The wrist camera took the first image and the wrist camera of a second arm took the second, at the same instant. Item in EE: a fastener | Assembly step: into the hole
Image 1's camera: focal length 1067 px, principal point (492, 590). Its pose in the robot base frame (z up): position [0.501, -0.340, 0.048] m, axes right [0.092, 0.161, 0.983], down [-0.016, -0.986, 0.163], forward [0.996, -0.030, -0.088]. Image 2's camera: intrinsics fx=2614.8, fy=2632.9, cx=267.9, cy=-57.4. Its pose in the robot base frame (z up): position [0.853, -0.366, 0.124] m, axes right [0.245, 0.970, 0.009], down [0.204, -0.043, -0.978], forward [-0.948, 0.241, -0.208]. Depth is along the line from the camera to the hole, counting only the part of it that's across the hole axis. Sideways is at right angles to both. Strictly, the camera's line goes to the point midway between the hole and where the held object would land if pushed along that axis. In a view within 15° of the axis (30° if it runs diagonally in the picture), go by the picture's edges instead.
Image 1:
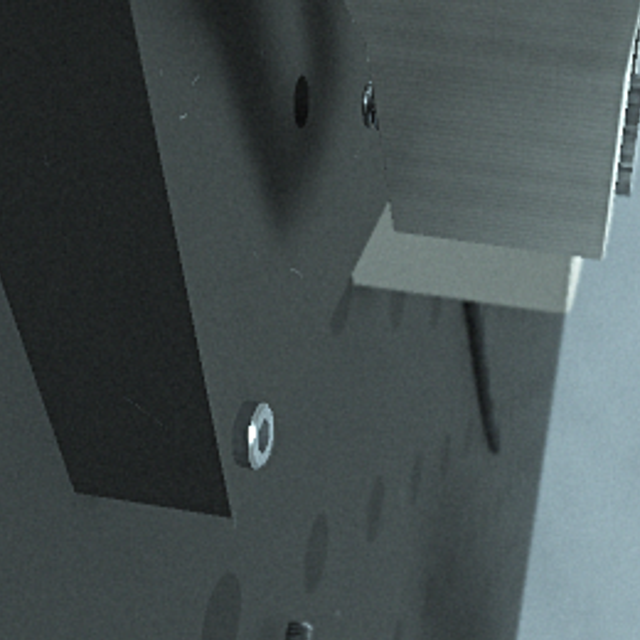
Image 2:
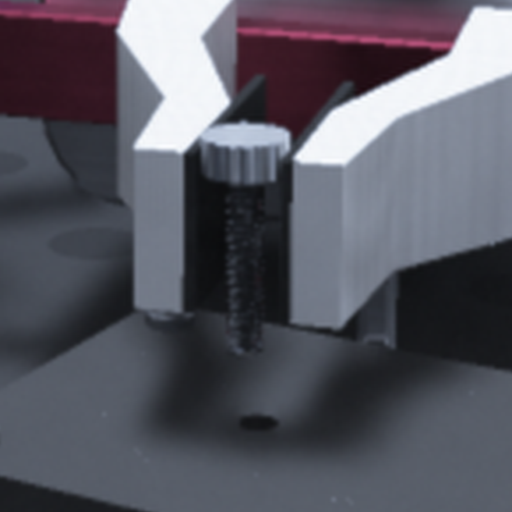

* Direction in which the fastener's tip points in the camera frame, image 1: [-0.98, -0.16, 0.10]
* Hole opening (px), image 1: (301, 102)
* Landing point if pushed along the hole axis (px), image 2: (244, 412)
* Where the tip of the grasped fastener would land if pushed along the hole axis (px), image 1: (291, 94)
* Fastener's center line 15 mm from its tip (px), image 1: (536, 124)
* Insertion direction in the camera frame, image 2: [-0.01, 0.98, 0.21]
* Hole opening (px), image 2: (257, 422)
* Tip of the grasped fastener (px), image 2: (244, 351)
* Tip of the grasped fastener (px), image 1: (367, 104)
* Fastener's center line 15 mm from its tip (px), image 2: (245, 216)
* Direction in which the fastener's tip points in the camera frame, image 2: [0.00, 0.98, 0.20]
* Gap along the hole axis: 7.0 mm

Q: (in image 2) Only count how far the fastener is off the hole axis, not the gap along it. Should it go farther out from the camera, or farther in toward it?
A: Farther in toward the camera, 2.8 mm.

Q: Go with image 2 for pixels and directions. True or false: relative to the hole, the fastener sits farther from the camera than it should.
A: True
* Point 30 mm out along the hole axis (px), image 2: (259, 152)
